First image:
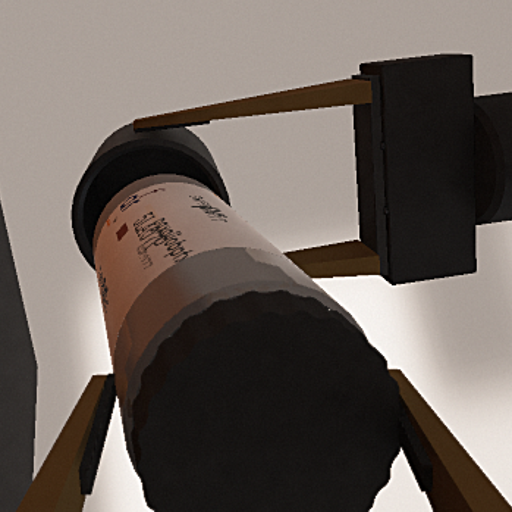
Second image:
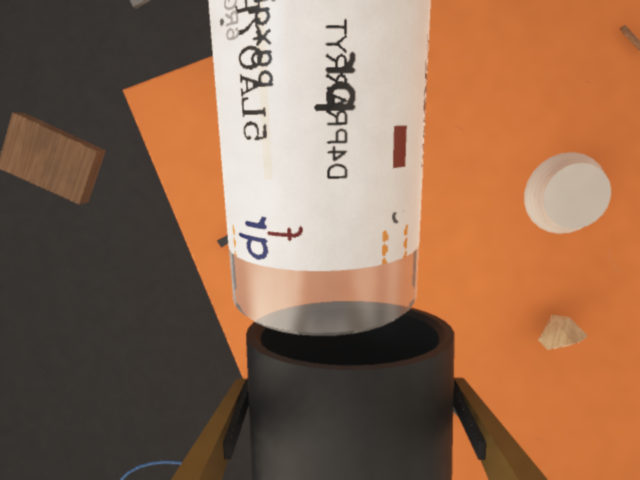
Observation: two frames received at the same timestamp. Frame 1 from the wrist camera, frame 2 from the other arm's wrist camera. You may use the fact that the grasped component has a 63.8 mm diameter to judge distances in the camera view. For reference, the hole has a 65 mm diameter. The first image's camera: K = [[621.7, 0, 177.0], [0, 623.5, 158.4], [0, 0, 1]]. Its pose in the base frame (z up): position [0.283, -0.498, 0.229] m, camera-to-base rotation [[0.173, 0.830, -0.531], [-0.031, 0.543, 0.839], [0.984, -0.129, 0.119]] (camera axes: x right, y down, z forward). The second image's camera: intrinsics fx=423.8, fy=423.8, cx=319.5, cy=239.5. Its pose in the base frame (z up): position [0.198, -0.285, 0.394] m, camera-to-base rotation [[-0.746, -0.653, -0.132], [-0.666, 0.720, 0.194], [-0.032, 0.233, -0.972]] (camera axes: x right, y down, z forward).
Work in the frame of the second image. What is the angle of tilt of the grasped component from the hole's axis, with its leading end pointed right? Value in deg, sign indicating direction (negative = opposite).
0

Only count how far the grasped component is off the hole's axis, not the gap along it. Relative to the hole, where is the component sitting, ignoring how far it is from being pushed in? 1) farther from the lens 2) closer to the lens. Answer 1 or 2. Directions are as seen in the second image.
2

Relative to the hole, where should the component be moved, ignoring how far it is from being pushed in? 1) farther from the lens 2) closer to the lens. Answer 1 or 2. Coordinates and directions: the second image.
1

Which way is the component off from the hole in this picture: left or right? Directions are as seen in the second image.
left

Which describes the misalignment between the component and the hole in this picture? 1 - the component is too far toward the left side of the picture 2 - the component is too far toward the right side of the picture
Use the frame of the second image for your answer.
1

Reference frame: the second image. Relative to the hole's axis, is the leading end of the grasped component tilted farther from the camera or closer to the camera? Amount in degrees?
9° farther

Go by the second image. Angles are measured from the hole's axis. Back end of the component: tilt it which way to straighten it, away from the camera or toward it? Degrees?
Away from the camera, 9°
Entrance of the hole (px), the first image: [151, 217]
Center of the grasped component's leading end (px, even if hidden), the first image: [163, 243]
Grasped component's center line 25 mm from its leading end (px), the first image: [173, 260]
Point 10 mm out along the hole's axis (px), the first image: [151, 223]
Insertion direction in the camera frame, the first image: [-0.03, -0.19, 0.98]
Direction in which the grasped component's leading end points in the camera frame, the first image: [-0.18, -0.16, 0.97]
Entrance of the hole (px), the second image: [348, 327]
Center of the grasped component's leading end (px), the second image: [324, 294]
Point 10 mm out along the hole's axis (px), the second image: [348, 300]
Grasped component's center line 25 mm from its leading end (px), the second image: [323, 226]
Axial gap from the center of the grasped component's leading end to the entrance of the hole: 13.8 mm
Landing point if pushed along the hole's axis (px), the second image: [325, 331]
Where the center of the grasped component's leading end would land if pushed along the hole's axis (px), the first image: [163, 233]

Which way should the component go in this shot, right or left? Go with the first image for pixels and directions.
It should go left.

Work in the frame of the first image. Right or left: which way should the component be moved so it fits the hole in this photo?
left

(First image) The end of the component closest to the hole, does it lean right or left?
It leans left.

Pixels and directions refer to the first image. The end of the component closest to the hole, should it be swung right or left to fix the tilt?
It should be swung right.
